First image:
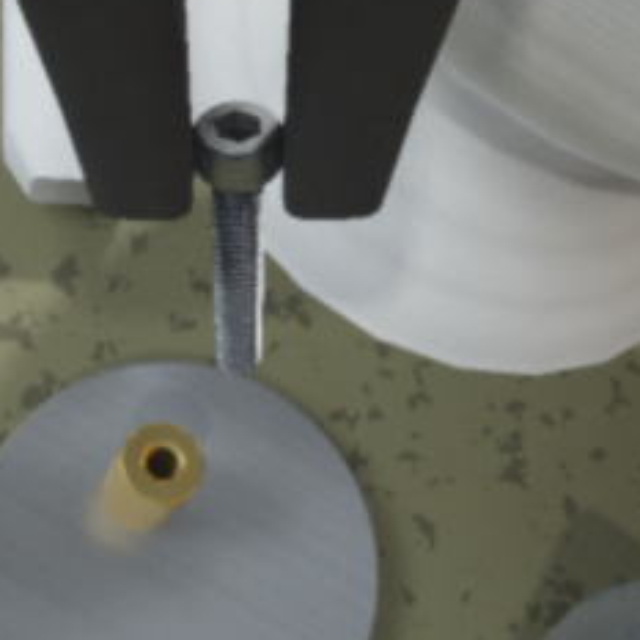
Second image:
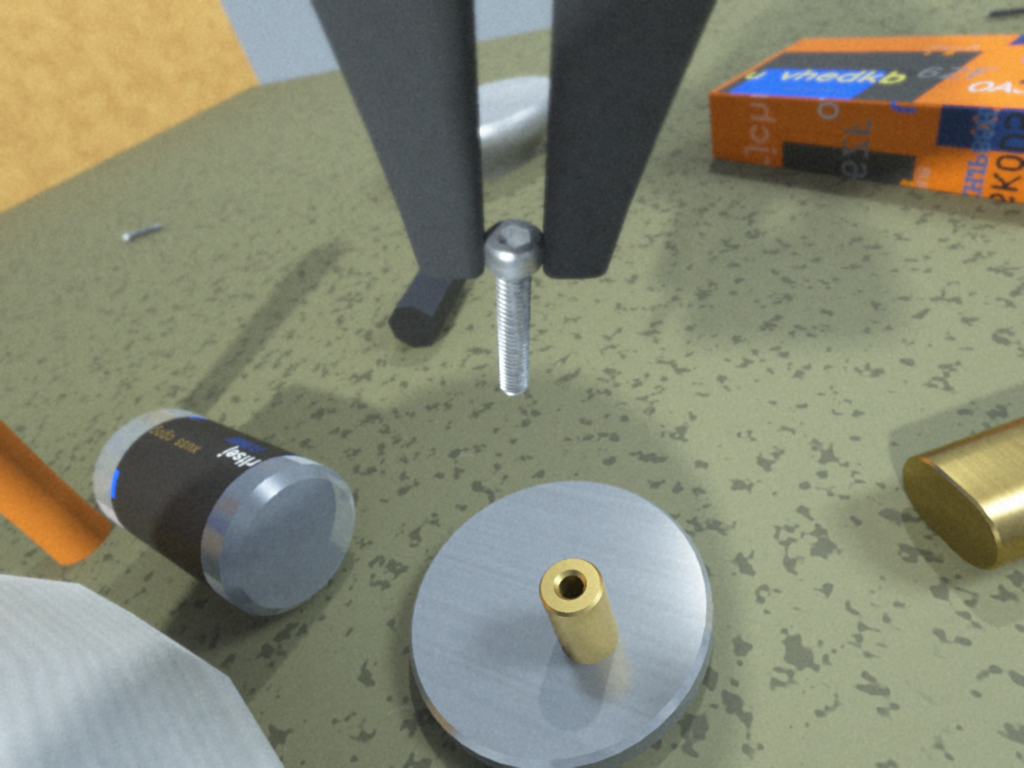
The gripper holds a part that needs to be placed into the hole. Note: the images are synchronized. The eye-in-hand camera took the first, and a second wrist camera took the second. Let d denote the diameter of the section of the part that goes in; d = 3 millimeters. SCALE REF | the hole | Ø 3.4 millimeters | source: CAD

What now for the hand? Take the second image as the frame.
Swing the part's rear end 11° to the left and 18° further from the camera, pivoting on its tip. Shift the part 1.6 mm to the left and 1.6 mm nearer to the camera. Then slide it straight in.

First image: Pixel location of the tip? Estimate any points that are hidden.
x=237, y=357

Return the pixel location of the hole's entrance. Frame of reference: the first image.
x=163, y=461

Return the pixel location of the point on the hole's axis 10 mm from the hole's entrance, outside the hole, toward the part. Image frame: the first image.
x=184, y=432

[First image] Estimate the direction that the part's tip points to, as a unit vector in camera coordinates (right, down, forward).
[0.00, 0.59, 0.81]

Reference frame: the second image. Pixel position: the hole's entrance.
x=570, y=584

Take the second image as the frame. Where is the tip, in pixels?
x=513, y=384

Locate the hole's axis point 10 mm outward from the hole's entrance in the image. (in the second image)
x=553, y=539

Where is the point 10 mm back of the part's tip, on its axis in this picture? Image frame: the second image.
x=513, y=318

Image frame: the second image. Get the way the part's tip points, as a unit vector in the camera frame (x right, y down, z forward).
[0.00, 0.59, 0.81]

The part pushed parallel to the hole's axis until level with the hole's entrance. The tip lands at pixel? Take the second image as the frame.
x=578, y=570

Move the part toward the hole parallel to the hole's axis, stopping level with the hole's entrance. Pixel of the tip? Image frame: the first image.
x=150, y=479

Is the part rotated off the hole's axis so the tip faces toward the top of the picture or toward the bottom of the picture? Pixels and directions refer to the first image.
Down

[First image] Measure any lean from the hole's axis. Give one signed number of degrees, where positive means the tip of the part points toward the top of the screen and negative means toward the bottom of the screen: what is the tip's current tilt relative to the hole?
-15
